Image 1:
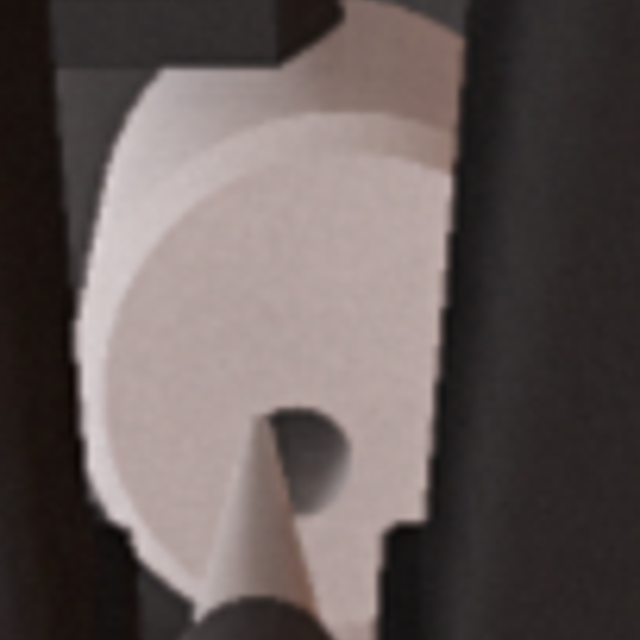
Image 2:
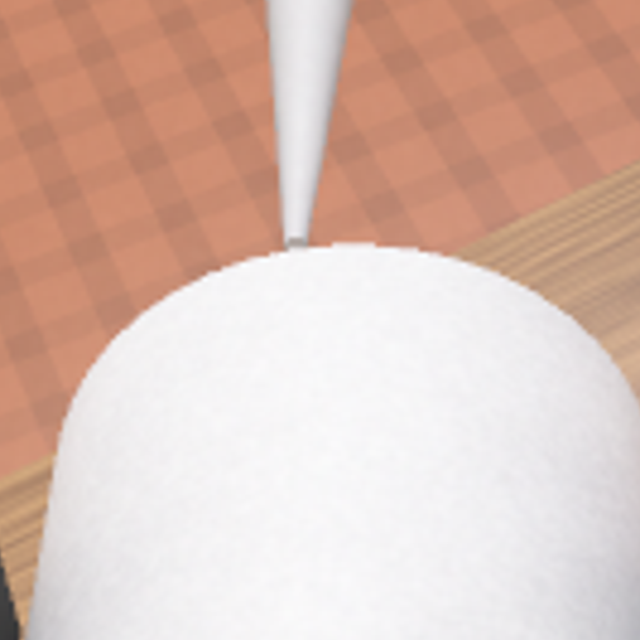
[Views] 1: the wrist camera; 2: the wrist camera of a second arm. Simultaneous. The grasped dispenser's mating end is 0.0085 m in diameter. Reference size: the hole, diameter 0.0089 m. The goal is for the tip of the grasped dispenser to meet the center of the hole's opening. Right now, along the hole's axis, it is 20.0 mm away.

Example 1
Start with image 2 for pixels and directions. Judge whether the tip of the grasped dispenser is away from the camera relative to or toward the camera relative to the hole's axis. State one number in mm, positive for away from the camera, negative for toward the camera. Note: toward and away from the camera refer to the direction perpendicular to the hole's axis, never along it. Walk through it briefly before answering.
Image 2: tip at (295, 246), hole at (423, 441)
Image 1: tip at (258, 427), hole at (295, 462)
Let g be the gap along the axis, d the offset away from image 2's camera, and s the offset to the right in image 2
s ≈ -9.5 mm
In image 2 it looks 14.4 mm out along the axis: 0.62 g - 0.79 d - 0.04 s = 14.4
In image 1 it looks -2.5 mm across the axis (right is positive): 1.0 d + 0.04 s = -2.5
Solving: g = 19.9 mm, d = -2.1 mm
=> -2.1
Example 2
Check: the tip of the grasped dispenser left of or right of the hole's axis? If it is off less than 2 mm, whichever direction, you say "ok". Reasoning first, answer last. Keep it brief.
Tip at (295, 246), hole at (423, 441)
Gap along the axis ≈ 20.0 mm
Pushed straight in, it lands at (285, 413)
Its miss has a component of 138.6 px left
Scale that way ≈ 14.66 px/mm
Offset = 138.6 / 14.66 = 9.5 mm
=> left
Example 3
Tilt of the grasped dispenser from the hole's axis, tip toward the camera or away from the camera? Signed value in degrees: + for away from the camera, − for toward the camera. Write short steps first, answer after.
Tip at (295, 246)
30 mm back along its center line: (307, 43)
If it were straight, that would be at (307, 43)
The difference has a component of 0.0 px away from the camera
At about 11.24 px/mm, that's 0.0 / 11.24 = 0.0 mm
Its rear end leans asin(0.0 / 30) = 0° that way
=> 0
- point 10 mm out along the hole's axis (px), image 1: (297, 506)
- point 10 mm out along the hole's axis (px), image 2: (422, 353)
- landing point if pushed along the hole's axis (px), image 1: (258, 344)
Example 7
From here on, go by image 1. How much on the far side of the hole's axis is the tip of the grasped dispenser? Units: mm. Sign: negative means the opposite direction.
-9.3
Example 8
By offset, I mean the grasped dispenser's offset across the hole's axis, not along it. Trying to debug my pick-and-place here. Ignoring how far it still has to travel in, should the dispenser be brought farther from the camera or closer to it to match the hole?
Farther
